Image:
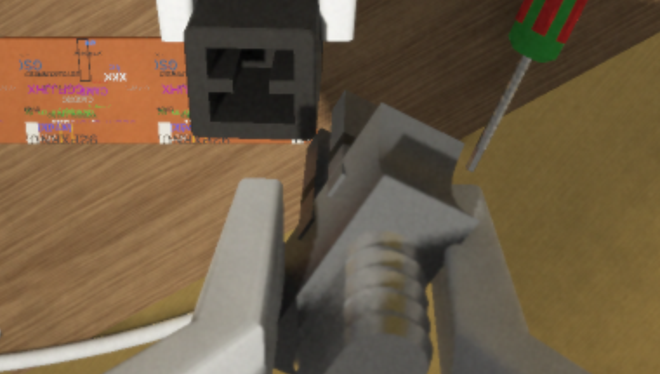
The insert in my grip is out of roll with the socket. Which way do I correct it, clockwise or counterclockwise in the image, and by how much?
Counterclockwise, by 28°.
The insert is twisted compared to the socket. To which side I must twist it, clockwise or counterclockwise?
Counterclockwise
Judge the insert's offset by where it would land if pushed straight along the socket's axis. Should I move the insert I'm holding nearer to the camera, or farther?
I should move it nearer.
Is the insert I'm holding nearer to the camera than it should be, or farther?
It's farther than it should be.
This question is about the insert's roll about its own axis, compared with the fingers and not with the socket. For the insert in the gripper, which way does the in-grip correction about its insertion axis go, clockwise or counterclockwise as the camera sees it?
counterclockwise
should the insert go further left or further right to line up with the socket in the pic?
further left
